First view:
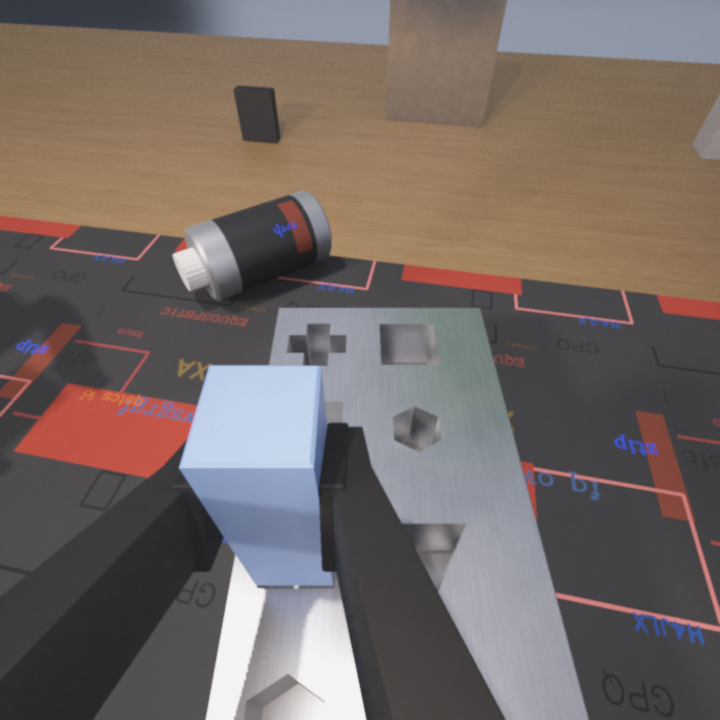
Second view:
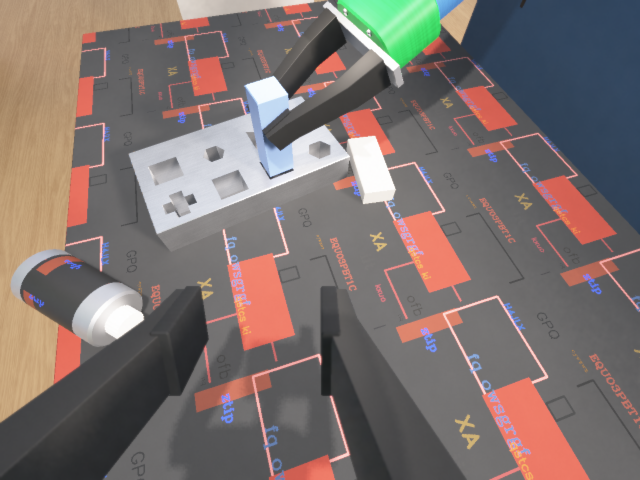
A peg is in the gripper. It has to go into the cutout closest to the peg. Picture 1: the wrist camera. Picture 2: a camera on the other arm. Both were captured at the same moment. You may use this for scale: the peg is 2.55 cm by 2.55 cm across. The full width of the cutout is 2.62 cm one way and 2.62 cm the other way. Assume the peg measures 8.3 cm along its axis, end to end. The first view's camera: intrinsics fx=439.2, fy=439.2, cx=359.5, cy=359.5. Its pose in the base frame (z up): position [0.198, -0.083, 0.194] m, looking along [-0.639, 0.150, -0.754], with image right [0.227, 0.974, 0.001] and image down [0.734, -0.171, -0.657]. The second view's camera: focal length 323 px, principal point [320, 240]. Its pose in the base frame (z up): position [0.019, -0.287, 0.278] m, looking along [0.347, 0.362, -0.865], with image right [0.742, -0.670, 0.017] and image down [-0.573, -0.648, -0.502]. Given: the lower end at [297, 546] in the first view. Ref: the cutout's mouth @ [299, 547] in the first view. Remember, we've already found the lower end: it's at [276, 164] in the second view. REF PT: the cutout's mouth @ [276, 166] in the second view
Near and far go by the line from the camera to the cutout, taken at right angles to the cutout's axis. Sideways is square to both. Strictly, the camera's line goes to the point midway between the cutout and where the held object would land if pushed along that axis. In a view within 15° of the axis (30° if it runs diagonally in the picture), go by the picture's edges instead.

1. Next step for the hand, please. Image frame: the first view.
It's lined up and straight, so guide it straight in.

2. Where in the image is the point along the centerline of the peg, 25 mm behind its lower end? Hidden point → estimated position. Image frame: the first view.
[289, 518]

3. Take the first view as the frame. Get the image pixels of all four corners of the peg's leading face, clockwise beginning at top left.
[268, 512], [333, 512], [330, 583], [258, 583]

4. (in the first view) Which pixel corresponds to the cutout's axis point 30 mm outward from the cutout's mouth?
[288, 514]

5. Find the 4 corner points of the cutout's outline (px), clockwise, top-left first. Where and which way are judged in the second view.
[259, 162], [282, 153], [294, 170], [270, 179]

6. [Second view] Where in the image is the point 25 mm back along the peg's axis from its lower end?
[274, 145]

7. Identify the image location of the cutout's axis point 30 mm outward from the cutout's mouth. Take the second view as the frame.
[273, 143]

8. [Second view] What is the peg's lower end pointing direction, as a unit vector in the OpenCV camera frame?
[-0.01, 0.50, 0.86]

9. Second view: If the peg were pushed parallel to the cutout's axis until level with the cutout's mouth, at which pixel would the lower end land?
[277, 166]

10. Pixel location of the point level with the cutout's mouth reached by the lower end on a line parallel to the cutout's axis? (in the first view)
[298, 548]
